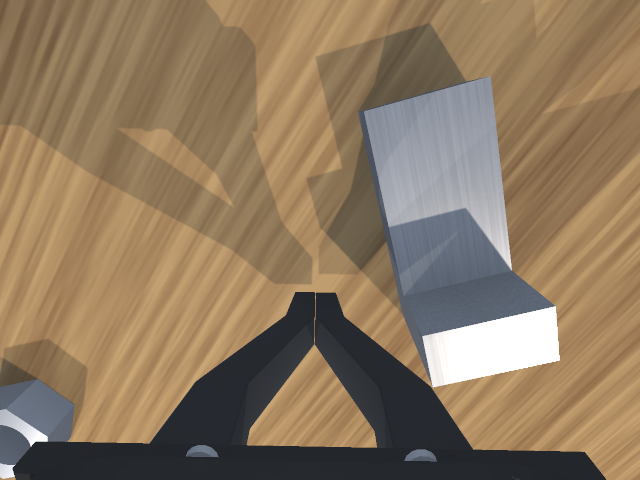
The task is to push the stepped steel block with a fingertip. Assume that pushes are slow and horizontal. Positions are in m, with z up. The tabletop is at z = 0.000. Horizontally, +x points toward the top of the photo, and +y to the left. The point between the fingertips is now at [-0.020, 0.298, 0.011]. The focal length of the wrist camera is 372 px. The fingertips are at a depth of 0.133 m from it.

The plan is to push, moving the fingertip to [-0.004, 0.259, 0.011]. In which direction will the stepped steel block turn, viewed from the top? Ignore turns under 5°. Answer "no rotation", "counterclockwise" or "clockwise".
counterclockwise
